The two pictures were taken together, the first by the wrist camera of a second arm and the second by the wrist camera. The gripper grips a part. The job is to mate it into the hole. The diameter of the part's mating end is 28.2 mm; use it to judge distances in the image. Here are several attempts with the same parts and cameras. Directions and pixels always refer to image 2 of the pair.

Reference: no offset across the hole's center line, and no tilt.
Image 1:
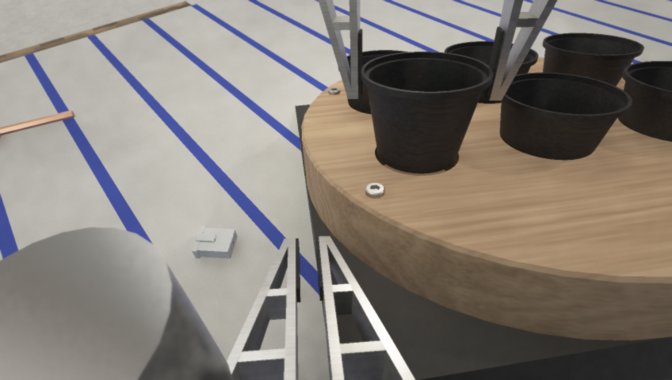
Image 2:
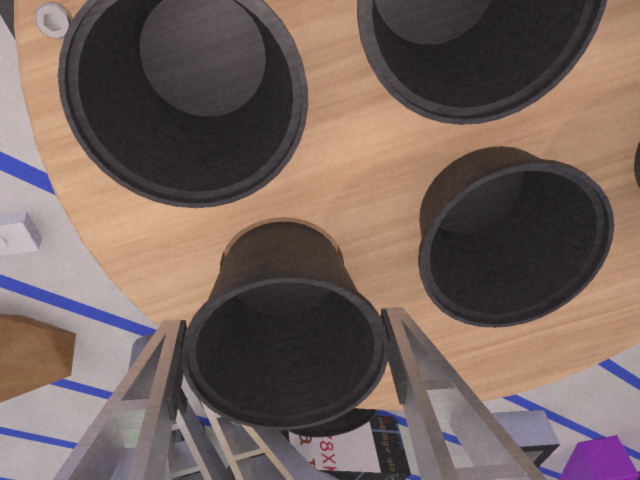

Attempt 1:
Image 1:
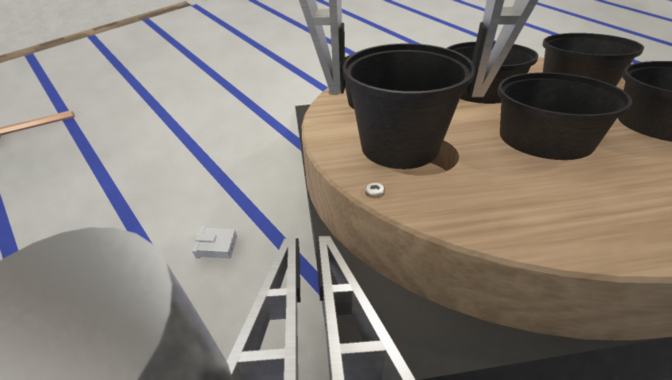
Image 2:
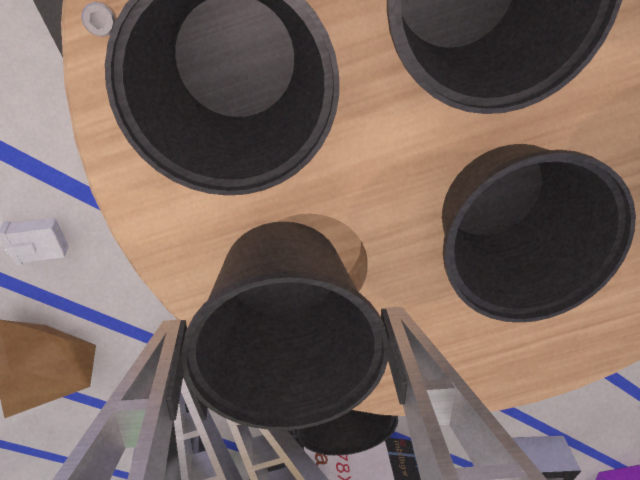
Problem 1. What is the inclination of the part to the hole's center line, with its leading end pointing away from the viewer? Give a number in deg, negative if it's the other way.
-4

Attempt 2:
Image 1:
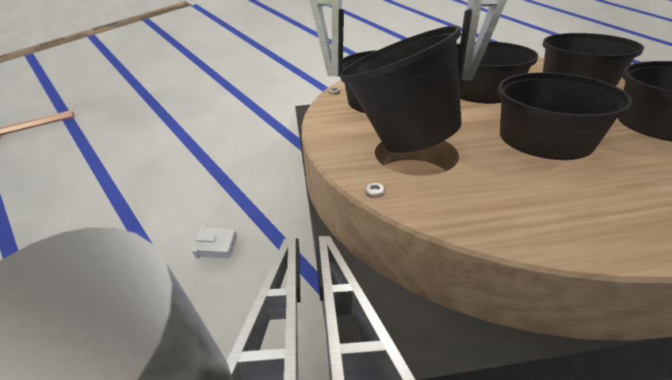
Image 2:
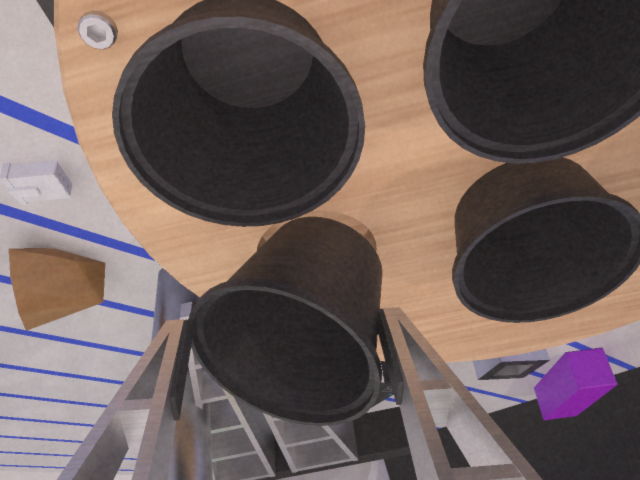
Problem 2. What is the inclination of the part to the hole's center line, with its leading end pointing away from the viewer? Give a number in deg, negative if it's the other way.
8

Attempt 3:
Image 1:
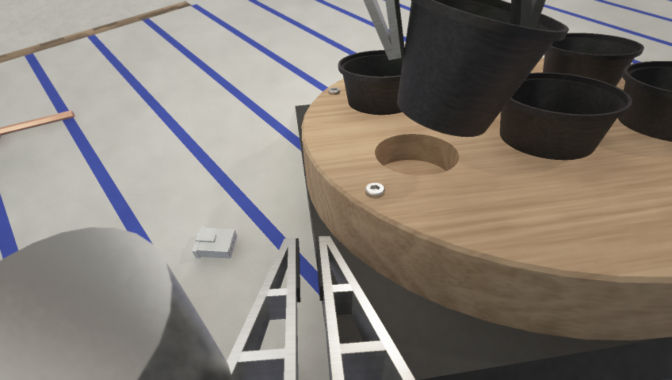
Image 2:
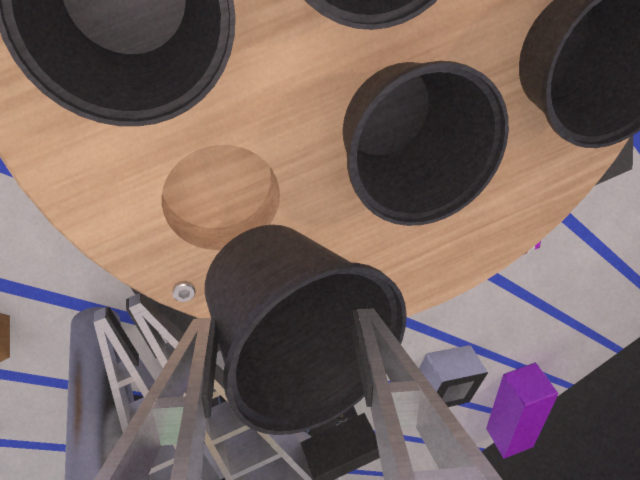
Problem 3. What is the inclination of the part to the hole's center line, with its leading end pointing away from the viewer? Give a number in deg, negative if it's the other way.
-2

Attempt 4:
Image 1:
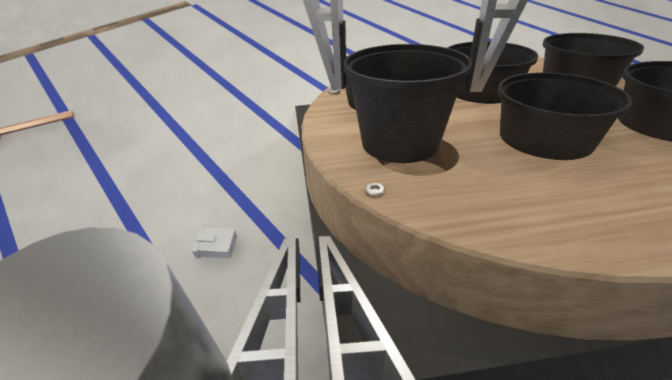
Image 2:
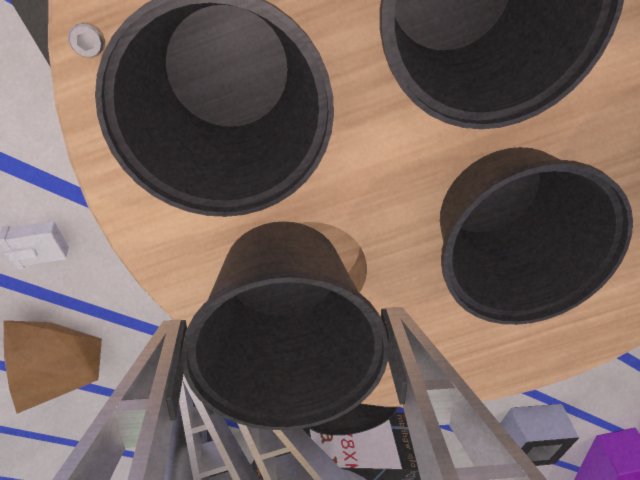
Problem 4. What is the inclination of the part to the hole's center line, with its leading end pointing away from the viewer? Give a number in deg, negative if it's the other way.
0

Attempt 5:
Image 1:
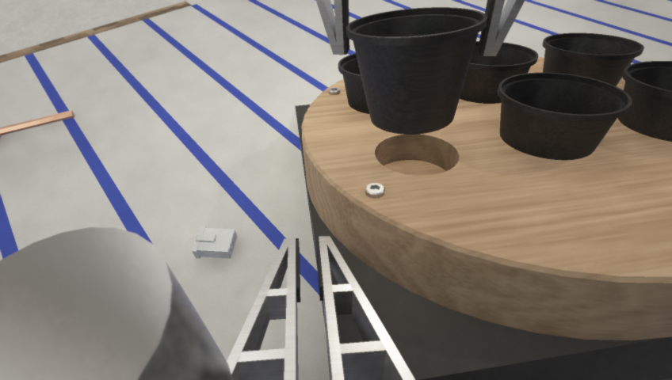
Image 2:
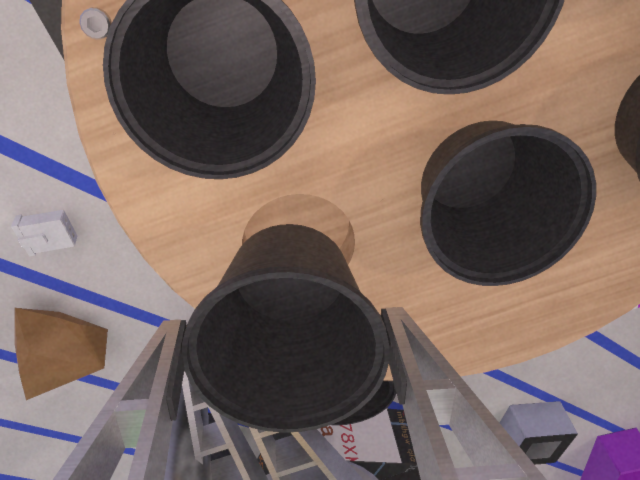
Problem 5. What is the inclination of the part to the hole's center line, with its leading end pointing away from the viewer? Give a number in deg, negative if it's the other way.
0
